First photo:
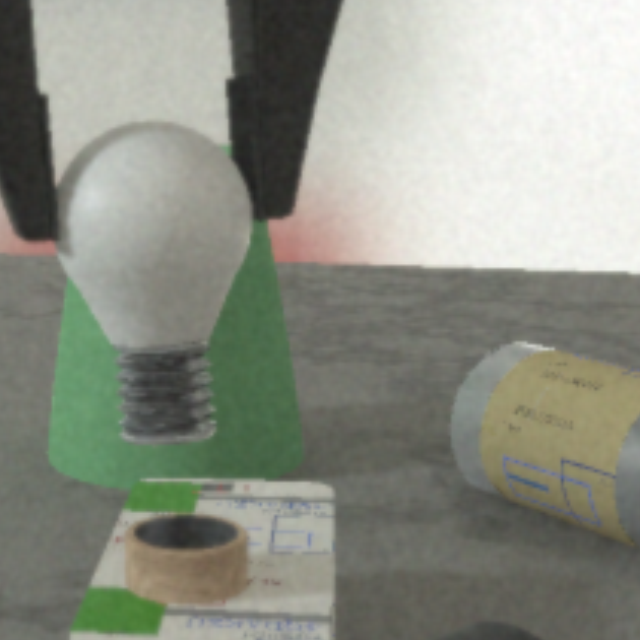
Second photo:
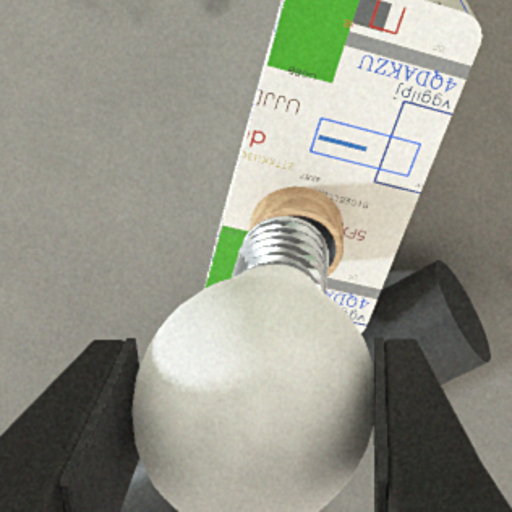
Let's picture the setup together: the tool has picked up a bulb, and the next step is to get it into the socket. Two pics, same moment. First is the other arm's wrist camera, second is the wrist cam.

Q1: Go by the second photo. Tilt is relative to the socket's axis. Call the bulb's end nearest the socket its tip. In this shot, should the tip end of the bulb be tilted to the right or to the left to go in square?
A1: It should be tilted to the left.

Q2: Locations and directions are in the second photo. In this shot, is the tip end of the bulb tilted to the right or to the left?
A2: It's tilted to the right.

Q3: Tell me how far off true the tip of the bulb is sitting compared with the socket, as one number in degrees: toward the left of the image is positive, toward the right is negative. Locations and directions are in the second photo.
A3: -3.0°

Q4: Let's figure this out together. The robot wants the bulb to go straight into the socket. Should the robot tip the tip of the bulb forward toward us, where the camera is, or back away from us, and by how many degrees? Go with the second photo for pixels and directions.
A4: Forward toward us, 4.2 degrees.

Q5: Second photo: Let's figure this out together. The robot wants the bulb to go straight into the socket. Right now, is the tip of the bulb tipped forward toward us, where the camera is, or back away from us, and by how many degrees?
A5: Back away from us, 4.2 degrees.

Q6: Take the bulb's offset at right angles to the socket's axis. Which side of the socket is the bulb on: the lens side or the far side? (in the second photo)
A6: the lens side

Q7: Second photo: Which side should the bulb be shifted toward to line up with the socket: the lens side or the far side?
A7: the far side

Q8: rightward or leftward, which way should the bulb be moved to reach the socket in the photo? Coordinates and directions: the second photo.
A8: rightward

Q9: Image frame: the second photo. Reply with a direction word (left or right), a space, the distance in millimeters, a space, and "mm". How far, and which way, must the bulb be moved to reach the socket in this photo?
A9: right 1.9 mm

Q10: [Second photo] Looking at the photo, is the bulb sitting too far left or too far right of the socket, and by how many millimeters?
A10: Too far left, 1.9 mm
